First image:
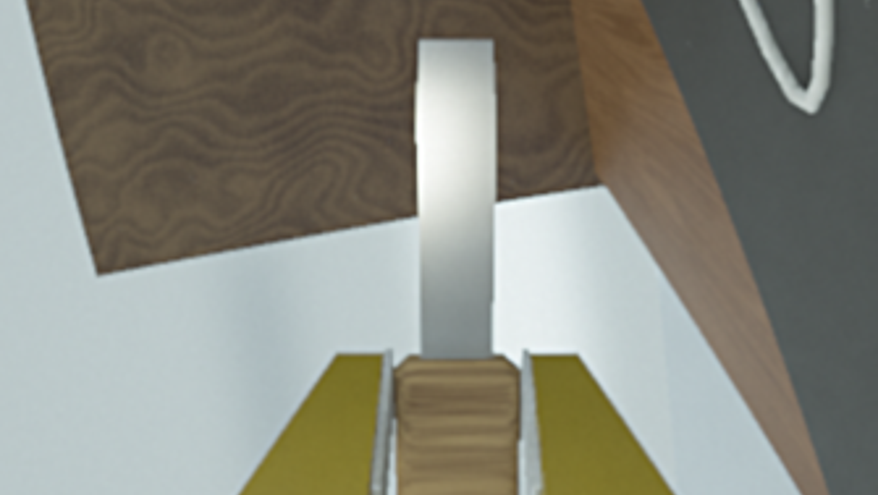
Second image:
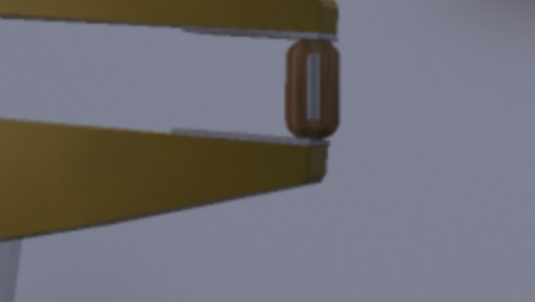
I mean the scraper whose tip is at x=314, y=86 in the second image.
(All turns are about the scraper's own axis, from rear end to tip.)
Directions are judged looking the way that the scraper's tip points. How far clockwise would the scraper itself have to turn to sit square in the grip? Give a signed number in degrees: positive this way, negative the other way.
-5
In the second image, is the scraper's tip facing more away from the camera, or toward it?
Toward
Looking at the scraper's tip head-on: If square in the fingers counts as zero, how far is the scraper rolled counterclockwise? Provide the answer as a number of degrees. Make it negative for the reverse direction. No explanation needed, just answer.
5
